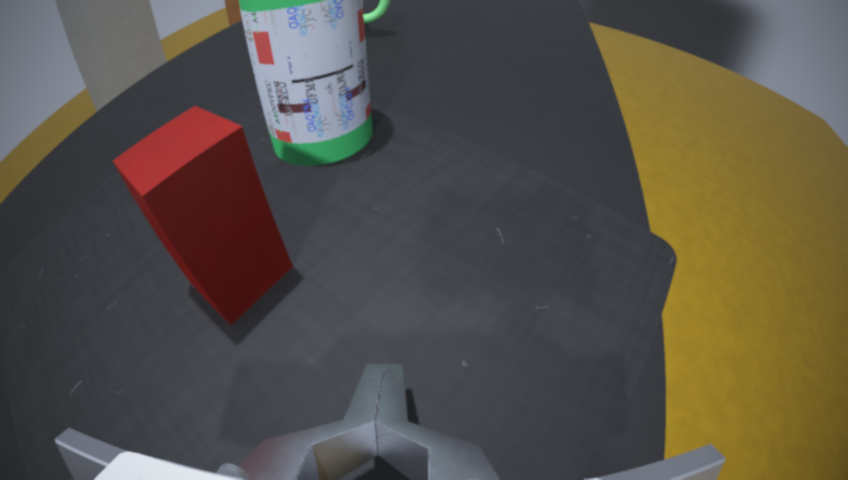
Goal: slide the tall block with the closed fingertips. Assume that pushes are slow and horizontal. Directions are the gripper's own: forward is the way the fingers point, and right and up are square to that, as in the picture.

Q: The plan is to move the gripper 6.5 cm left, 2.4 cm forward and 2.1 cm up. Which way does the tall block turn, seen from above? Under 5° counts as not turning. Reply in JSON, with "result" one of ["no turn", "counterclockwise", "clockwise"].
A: {"result": "clockwise"}

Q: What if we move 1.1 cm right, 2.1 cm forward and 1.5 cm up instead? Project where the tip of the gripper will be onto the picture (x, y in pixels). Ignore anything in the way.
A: (420, 311)

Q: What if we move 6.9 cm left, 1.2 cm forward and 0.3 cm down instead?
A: (207, 360)
